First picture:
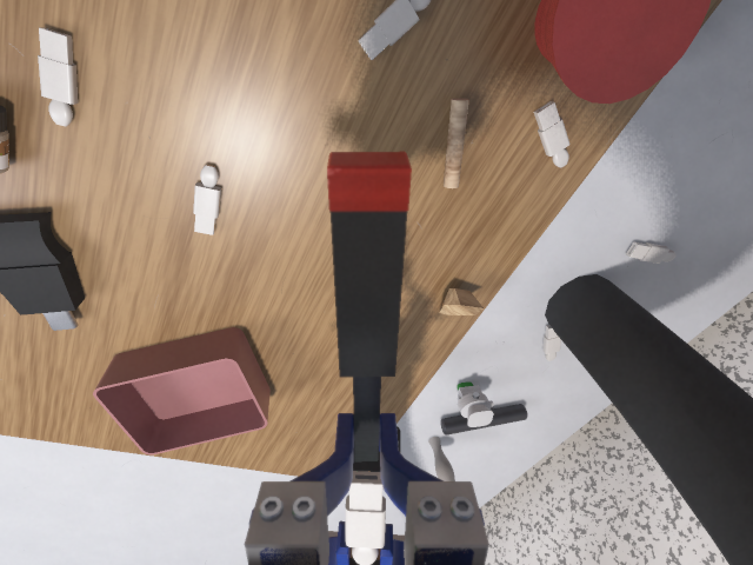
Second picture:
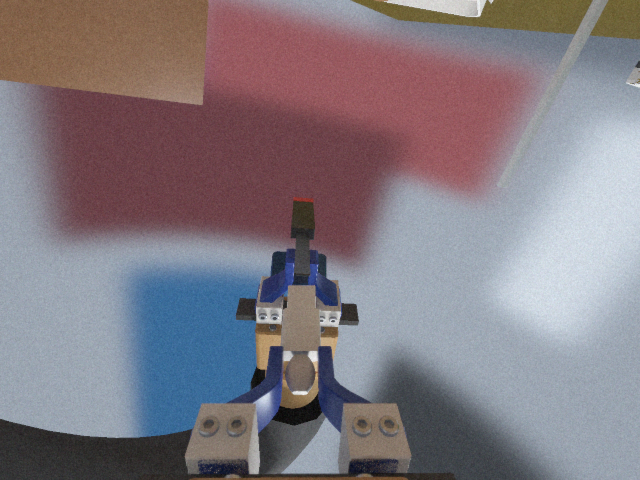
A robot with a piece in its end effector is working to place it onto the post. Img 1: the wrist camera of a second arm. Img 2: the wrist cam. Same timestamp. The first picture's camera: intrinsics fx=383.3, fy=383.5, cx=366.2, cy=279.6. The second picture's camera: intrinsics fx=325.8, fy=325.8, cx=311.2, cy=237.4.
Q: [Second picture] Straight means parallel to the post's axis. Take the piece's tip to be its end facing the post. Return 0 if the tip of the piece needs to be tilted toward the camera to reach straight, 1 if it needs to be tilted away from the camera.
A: 1
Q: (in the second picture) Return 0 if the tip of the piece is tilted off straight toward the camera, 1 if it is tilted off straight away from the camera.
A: 0
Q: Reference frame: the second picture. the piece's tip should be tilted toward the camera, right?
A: no
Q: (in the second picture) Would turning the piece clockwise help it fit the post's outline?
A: Yes.
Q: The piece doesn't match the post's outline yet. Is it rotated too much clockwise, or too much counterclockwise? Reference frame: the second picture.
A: It's rotated too much counterclockwise.
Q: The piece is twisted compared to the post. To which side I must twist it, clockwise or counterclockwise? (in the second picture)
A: Clockwise
